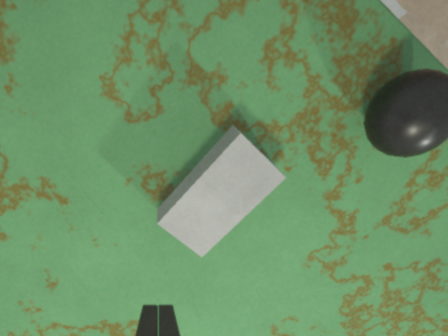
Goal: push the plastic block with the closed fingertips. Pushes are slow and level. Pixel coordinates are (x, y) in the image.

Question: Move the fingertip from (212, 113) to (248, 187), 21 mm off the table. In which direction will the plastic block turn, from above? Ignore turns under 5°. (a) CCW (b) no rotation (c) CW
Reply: c
